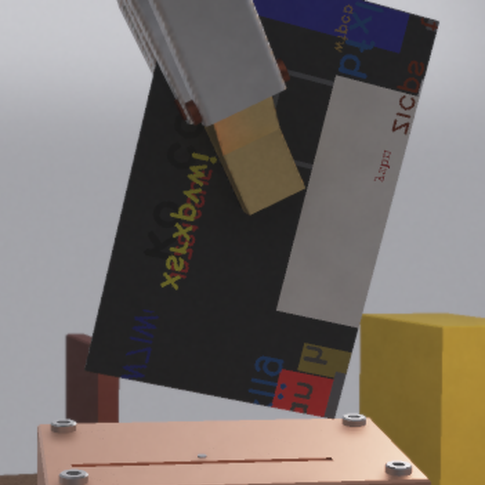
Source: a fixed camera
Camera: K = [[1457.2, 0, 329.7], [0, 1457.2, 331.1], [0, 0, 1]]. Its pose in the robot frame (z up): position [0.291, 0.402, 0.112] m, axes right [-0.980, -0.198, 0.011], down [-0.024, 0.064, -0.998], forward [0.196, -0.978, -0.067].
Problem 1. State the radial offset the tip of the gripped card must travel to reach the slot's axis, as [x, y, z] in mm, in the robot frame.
[1.1, 0.6, 0.0]
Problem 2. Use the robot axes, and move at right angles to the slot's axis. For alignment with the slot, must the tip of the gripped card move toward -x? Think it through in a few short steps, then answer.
Move to the right ≈ -1.2 mm, along [-0.96, -0.27, -0.02]
Move further from the camera ≈ -0.2 mm, along [0.27, -0.95, 0.14]
x: -1.2 × -0.96 + -0.2 × 0.27 = 1.1 mm
Final answer: No
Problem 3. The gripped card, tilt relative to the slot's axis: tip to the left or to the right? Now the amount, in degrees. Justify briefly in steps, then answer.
Tip at (212, 395)
50 mm back along its center line: (270, 162)
If it were straight, that would be at (218, 155)
The difference has a component of 51.7 px to the right
At about 4.95 px/mm, that's 51.7 / 4.95 = 10.4 mm
Its rear end leans asin(10.4 / 50) = 12° that way, so its tip points to the left
Final answer: 12 degrees left
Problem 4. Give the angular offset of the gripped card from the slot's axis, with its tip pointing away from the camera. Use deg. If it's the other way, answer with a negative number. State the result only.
-1
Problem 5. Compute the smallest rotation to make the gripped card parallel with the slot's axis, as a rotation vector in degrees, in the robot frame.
[-4, 11, -2]
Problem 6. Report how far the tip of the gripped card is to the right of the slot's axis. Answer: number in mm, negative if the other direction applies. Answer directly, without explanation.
1.2
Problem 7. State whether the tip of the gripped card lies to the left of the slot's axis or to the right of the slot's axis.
Right
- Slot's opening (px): (204, 462)
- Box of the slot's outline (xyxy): [72, 457, 332, 467]
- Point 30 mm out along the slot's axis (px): (208, 322)
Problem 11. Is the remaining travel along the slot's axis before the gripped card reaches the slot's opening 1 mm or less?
No
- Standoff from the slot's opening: 14.5 mm
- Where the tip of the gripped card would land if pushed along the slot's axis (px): (210, 462)
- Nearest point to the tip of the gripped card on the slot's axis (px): (206, 395)
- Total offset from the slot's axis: 1.2 mm
